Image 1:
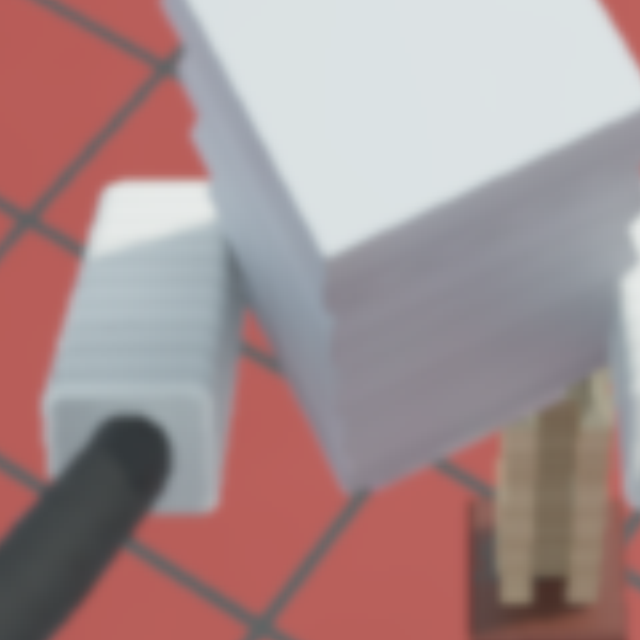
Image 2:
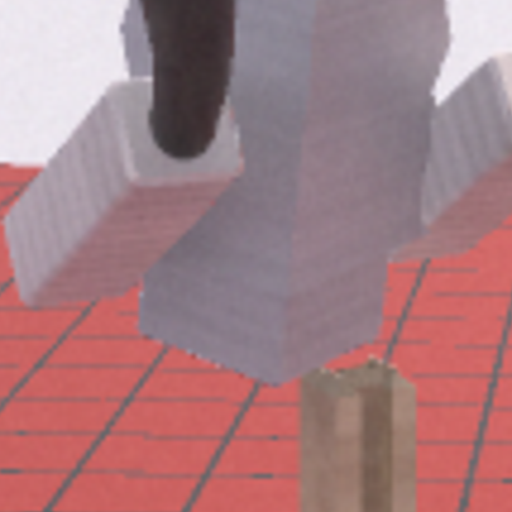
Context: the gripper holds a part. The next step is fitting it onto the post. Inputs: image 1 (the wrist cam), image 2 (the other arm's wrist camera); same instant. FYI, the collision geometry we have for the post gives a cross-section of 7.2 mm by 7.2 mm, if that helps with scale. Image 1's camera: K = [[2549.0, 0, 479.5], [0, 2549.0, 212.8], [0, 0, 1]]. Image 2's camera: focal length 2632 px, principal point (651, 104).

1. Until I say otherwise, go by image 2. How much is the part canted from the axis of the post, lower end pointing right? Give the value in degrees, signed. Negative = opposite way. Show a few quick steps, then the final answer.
Lower end at (260, 335)
20 mm back along its center line: (282, 104)
If it were straight, that would be at (258, 92)
The difference has a component of 24.4 px right
At about 12.7 px/mm, that's 24.4 / 12.7 = 1.9 mm
Its back end leans asin(1.9 / 20) = 5° that way, so its lower end points left
So: -5
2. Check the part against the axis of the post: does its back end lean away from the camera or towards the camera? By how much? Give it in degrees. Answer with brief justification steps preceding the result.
If it were straight, the part would be seen about 76° from end-on
It's seen about 66° from end-on
Its back end leans 76 - 66 = 10° towards the camera, so its lower end points away from the camera
So: towards, 10°
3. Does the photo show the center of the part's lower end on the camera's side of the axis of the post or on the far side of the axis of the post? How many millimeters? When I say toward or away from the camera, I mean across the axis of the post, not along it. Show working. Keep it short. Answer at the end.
Image 2: lower end at (260, 335), post at (356, 367)
Image 1: lower end at (419, 348), post at (557, 370)
Let g be the gap along the axis, d the offset away from image 2's camera, and s the offset to the right in image 2
s ≈ -7.9 mm
In image 2 it looks 2.7 mm out along the axis: 0.96 g + 0.26 d = 2.7
In image 1 it looks 0.9 mm out along the axis: 0.5 g + 0.81 d - 0.32 s = 0.9
Solving: g = 4.0 mm, d = -4.5 mm
So: camera's side, 4.5 mm
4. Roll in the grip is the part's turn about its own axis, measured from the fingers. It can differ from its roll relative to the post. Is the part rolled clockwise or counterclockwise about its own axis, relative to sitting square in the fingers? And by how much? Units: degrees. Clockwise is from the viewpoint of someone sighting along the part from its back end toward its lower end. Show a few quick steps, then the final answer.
Across its lower end, its midline runs from (189, 307) to (332, 363)
Square in the fingers, that would run from (222, 299) to (299, 372)
So it's rolled about 27° counterclockwise
So: counterclockwise, 27°
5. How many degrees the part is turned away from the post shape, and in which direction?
27° counterclockwise
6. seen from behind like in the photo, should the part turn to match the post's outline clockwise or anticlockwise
clockwise
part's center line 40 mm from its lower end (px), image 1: (412, 91)
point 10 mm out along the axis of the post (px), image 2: (356, 250)
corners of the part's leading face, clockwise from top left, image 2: (131, 333), (245, 283), (385, 337), (276, 391)
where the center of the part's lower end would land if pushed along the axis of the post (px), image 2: (260, 383)
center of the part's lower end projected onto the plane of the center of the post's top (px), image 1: (420, 379)
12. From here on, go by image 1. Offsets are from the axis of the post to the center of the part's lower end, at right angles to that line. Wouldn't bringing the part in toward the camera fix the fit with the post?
No
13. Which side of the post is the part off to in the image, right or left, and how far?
Left, 9.1 mm
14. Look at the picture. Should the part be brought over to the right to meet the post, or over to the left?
right
